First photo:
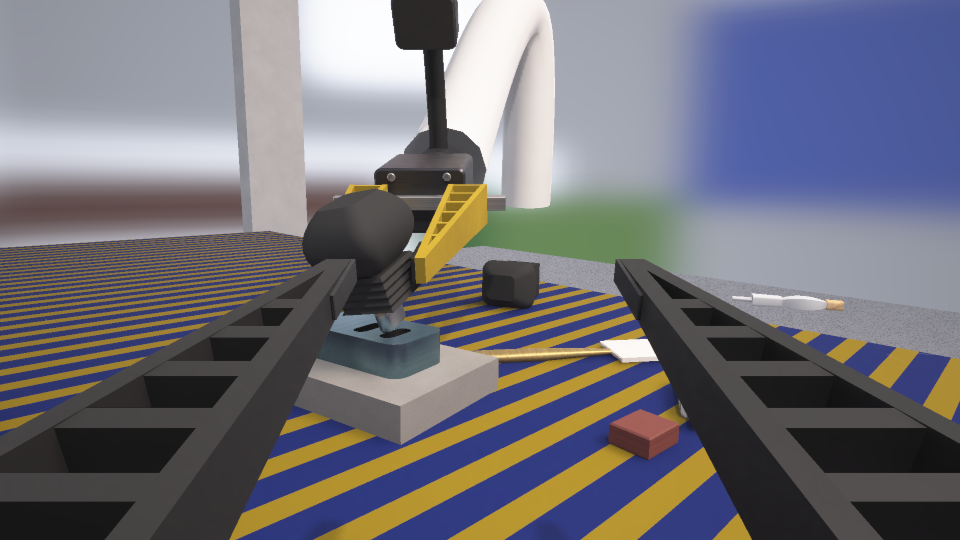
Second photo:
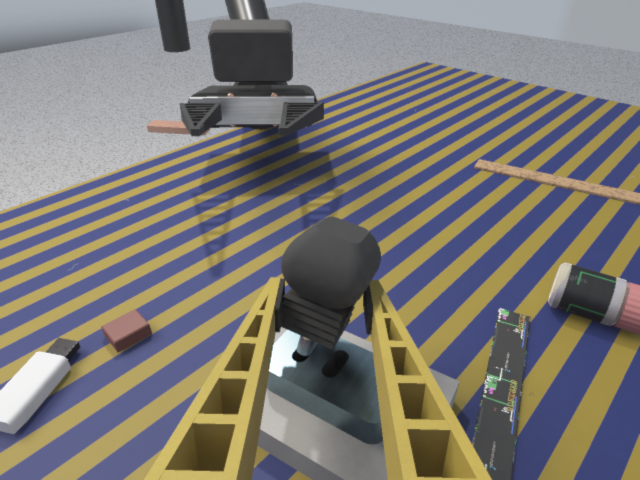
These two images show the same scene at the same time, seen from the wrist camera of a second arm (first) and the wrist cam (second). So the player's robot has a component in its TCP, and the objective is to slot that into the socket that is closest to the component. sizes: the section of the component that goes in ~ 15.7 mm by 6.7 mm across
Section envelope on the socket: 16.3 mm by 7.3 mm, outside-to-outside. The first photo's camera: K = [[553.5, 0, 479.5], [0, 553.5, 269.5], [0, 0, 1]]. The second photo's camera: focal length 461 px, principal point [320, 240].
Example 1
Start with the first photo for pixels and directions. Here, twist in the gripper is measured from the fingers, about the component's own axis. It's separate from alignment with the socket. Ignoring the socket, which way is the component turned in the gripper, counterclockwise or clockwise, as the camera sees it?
It's turned clockwise in the gripper.
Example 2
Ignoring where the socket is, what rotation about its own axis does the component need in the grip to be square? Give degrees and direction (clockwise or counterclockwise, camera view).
18.1° counterclockwise
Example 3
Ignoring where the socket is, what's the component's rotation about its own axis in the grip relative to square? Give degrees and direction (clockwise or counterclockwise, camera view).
18.1° clockwise
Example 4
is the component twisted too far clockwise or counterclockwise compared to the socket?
counterclockwise
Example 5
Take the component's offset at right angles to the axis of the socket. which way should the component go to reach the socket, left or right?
right
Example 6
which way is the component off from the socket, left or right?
left
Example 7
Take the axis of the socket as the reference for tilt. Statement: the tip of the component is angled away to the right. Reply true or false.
true
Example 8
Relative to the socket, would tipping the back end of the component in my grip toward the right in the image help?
Yes
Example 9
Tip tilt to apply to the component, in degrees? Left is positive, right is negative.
+17.6°
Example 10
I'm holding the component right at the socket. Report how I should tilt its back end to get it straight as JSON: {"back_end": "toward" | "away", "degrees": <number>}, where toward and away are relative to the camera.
{"back_end": "away", "degrees": 10.0}
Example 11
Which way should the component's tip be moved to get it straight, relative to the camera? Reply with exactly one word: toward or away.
toward
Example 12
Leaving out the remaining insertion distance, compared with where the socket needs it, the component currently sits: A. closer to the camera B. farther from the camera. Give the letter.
B
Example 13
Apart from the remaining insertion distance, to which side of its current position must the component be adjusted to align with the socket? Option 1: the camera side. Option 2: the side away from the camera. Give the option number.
1
